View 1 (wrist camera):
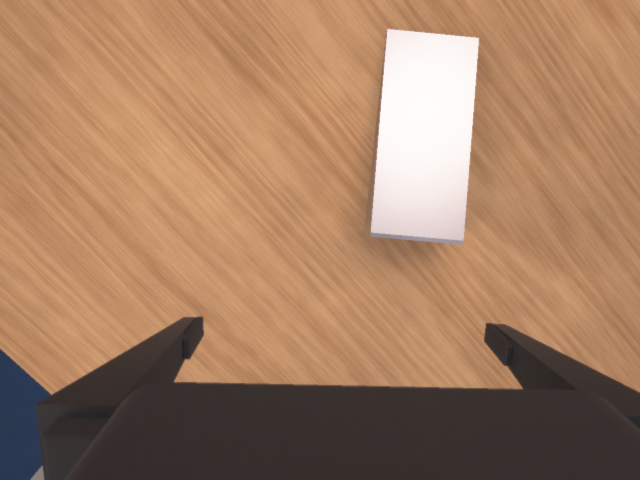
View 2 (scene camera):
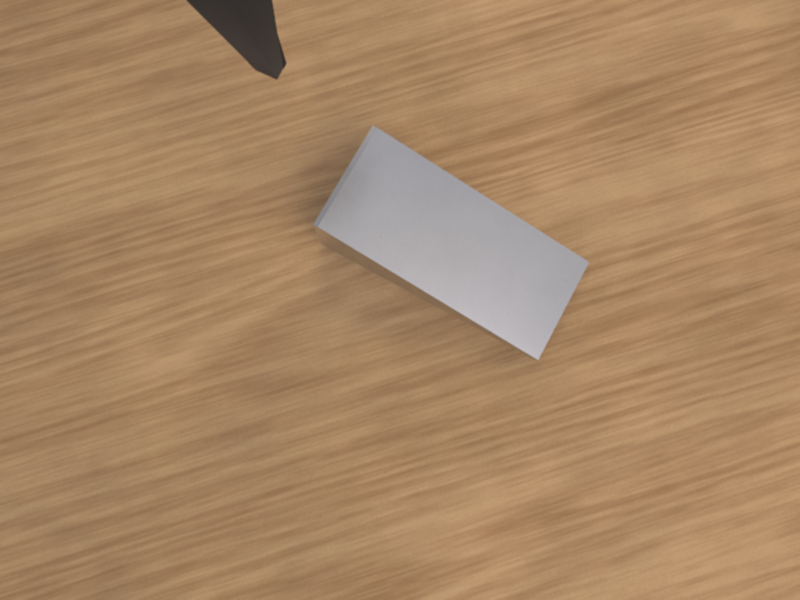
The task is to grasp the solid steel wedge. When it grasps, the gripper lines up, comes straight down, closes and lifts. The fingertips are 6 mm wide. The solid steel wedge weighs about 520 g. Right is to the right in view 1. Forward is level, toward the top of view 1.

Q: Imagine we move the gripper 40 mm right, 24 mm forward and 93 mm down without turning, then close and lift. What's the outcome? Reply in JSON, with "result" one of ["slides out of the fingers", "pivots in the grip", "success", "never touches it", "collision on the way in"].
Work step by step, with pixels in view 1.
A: Open fingertips: (327, 205) and (501, 210)
Their height above the table: 17 mm
Way in: clear.
The fingers overlap it by 8 mm from their tips.
Width at the pads: 44 mm
Once gripped, the pads press on it head-on.
Weight: about 520 g
Center of mass: (418, 163), 22 mm horizontally from the middle of where it's gripped
The pads can hold that.
Answer: {"result": "success"}
